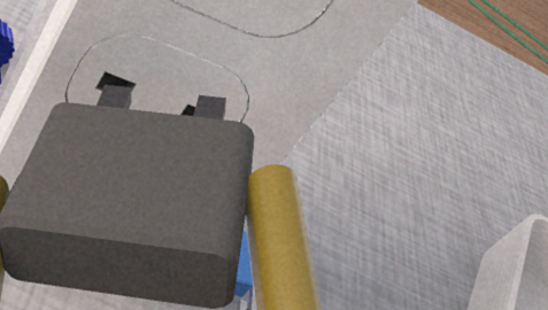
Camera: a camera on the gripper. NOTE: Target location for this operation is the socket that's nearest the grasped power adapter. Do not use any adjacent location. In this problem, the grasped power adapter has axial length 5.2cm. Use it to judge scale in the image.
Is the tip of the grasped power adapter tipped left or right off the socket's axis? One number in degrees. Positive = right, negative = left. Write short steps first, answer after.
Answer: Tip at (165, 97)
50 mm back along its center line: (115, 259)
If it were straight, that would be at (156, 275)
The difference has a component of 41.8 px left
At about 5.51 px/mm, that's 41.8 / 5.51 = 7.6 mm
Its back end leans asin(7.6 / 50) = 9° that way, so its tip points right
Answer: 9
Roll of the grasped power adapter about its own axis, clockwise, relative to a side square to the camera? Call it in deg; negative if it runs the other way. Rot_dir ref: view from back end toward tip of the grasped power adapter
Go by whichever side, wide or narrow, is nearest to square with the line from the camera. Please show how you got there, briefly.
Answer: Across its tip, its midline runs from (105, 90) to (226, 103)
Square to the camera, that would run from (106, 78) to (223, 115)
So it's rolled about 14° counterclockwise
Answer: -14
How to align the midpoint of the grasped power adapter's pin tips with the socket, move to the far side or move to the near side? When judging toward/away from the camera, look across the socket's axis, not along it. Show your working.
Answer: Tip at (165, 97), socket at (157, 102)
Gap along the axis ≈ 6.8 mm
Pushed straight in, it lands at (166, 78)
Its miss has a component of 24.2 px to the near side
Scale that way ≈ 3.16 px/mm
Offset = 24.2 / 3.16 = 7.7 mm
Answer: Far side
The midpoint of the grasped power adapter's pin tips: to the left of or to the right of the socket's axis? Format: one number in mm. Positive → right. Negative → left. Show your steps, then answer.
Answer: Tip at (165, 97), socket at (157, 102)
Gap along the axis ≈ 6.8 mm
Pushed straight in, it lands at (166, 78)
Its miss has a component of 7.8 px right
Scale that way ≈ 4.15 px/mm
Offset = 7.8 / 4.15 = 1.9 mm
Answer: 1.9
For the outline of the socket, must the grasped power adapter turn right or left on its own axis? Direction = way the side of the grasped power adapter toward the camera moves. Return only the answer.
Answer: Right
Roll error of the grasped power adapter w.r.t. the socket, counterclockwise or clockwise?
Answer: Counterclockwise
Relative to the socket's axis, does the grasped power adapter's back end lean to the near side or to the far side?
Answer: Near side
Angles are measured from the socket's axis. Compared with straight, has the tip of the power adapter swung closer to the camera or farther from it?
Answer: farther
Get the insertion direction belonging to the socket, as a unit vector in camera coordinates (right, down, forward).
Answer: [0.03, -0.64, 0.77]
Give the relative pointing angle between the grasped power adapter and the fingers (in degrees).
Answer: 12°
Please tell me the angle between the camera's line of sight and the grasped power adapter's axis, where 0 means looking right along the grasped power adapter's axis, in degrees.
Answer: 38°
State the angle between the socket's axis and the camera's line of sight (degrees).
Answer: 41°
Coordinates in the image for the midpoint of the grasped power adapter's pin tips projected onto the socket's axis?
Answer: (155, 120)
